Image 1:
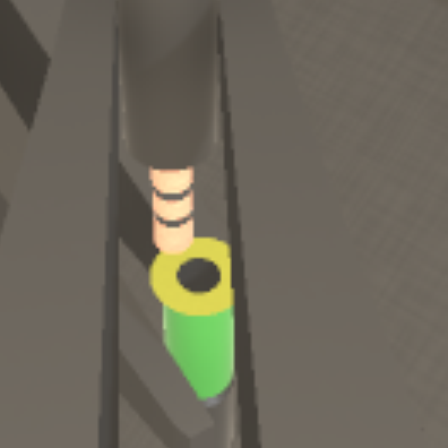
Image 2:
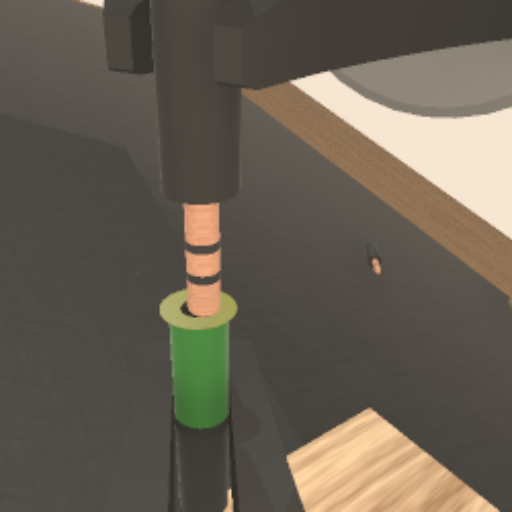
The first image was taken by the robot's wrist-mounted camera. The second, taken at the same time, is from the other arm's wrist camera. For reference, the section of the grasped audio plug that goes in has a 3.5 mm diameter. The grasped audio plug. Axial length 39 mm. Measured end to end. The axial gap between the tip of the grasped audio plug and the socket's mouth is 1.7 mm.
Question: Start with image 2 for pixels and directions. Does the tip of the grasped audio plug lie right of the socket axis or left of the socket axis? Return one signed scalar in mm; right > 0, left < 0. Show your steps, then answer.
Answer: Leading end at (204, 311), socket at (198, 308)
Gap along the axis ≈ 1.7 mm
Pushed straight in, it lands at (204, 324)
Its miss has a component of 5.9 px right
Scale that way ≈ 9.01 px/mm
Offset = 5.9 / 9.01 = 0.7 mm
Final answer: 0.7

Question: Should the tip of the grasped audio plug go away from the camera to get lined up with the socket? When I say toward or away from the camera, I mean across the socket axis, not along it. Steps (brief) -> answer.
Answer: Image 2: leading end at (204, 311), socket at (198, 308)
Image 1: leading end at (173, 241), socket at (198, 275)
Let g be the gap along the axis, d the offset away from image 2's camera, and s the offset to the right in image 2
s ≈ 0.7 mm
In image 2 it looks -0.3 mm out along the axis: 0.85 g + 0.53 d = -0.3
In image 1 it looks 3.0 mm out along the axis: 0.6 g - 0.69 d - 0.41 s = 3.0
Solving: g = 1.7 mm, d = -3.3 mm
Final answer: yes
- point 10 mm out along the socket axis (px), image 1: (198, 203)
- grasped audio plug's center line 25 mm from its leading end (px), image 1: (168, 40)
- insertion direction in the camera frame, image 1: [0.03, 0.74, 0.67]
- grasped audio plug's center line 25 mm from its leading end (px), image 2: (198, 68)
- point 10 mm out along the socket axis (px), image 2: (195, 226)
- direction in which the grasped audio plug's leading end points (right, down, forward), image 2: [0.03, 0.78, 0.62]
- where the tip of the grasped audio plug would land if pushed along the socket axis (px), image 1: (174, 253)

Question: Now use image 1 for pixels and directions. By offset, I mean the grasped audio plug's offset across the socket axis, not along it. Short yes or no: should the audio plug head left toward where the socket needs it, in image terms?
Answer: No

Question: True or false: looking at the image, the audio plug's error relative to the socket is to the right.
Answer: False
